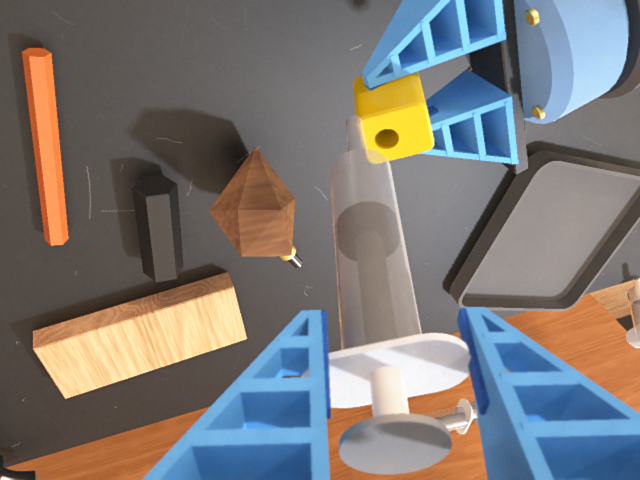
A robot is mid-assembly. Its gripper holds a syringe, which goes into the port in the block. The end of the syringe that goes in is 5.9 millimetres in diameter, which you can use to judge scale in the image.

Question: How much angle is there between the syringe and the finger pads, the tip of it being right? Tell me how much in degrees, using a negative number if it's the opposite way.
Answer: 0
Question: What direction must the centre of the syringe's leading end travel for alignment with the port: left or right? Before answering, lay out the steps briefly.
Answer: Tip at (353, 121), port at (386, 139)
Gap along the axis ≈ 2.6 mm
Pushed straight in, it lands at (353, 117)
Its miss has a component of 30.6 px left
Scale that way ≈ 3.28 px/mm
Offset = 30.6 / 3.28 = 9.3 mm
=> Right
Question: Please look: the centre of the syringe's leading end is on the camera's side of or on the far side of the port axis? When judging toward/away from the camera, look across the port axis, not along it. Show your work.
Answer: Tip at (353, 121), port at (386, 139)
Gap along the axis ≈ 2.6 mm
Pushed straight in, it lands at (353, 117)
Its miss has a component of 26.1 px towards the camera
Scale that way ≈ 2.73 px/mm
Offset = 26.1 / 2.73 = 9.6 mm
=> Camera's side
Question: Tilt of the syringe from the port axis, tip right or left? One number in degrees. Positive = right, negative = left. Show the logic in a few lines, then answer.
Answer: Tip at (353, 121)
50 mm back along its center line: (368, 238)
If it were straight, that would be at (363, 238)
The difference has a component of 5.4 px right
At about 4.19 px/mm, that's 5.4 / 4.19 = 1.3 mm
Its rear end leans asin(1.3 / 50) = 1° that way, so its tip points left
=> -1
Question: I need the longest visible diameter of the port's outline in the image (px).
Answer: 25
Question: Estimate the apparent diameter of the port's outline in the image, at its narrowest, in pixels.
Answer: 20
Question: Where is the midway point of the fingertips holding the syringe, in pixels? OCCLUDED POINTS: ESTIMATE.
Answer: (392, 314)
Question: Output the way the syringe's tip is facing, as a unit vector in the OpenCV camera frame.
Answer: [-0.03, -0.70, 0.71]
